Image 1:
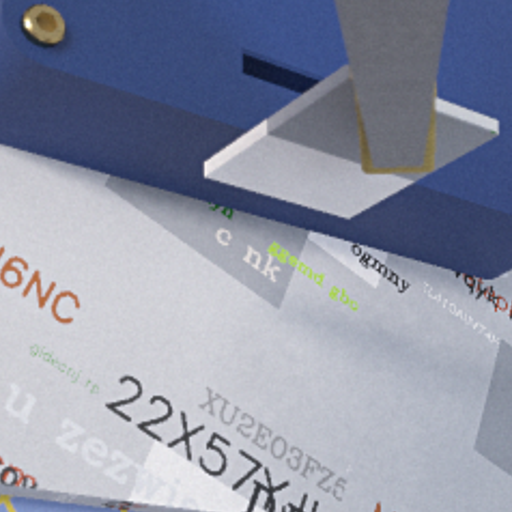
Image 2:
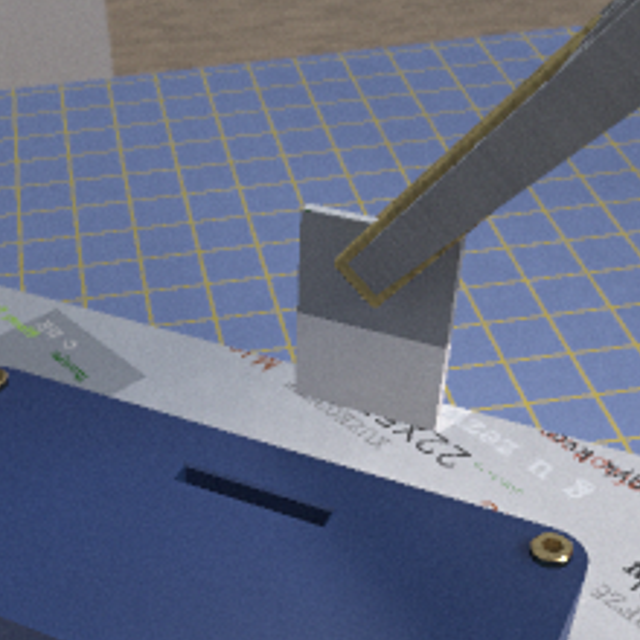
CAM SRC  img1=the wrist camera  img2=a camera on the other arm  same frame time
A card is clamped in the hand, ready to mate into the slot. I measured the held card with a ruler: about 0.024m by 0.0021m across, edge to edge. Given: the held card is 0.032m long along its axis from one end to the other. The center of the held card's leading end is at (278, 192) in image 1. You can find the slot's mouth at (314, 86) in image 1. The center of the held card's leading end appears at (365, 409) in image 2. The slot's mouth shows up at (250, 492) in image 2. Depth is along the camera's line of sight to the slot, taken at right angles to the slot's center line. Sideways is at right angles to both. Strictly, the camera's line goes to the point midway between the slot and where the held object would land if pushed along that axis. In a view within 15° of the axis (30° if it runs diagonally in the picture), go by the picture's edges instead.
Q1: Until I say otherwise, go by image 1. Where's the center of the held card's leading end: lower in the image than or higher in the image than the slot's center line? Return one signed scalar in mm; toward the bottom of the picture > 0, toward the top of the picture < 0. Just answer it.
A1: 9.1
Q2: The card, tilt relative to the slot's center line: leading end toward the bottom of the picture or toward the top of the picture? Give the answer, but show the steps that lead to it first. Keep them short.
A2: Leading end at (278, 192)
10 mm back along its center line: (320, 165)
If it were straight, that would be at (320, 162)
The difference has a component of 3.1 px toward the bottom of the picture
At about 7.51 px/mm, that's 3.1 / 7.51 = 0.4 mm
Its rear end leans asin(0.4 / 10) = 2° that way, so its leading end points toward the top of the picture
Answer: Up
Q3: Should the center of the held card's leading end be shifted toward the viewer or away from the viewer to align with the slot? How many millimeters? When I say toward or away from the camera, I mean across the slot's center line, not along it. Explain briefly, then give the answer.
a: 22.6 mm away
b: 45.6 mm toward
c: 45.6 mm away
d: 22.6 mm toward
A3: Image 1: leading end at (278, 192), slot at (314, 86)
Image 2: leading end at (365, 409), slot at (250, 492)
Let g be the gap along the axis, d the offset away from image 1's camera, and s the offset downward in image 1
s ≈ 9.1 mm
In image 1 it looks -13.1 mm out along the axis: 0.74 g + 0.68 d - 0.02 s = -13.1
In image 2 it looks 18.7 mm across the axis (right is positive): -0.95 d - 0.3 s = 18.7
Solving: g = 3.3 mm, d = -22.6 mm
Answer: a
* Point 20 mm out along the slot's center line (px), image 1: (396, 22)
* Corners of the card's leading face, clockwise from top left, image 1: (203, 163), (347, 205), (347, 219), (203, 177)
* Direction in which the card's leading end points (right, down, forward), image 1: [-0.60, 0.38, 0.70]
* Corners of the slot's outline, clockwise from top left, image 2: (183, 463), (331, 509), (322, 524), (173, 476)
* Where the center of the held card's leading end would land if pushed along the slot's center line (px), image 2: (364, 424)
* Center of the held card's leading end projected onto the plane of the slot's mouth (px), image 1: (265, 201)
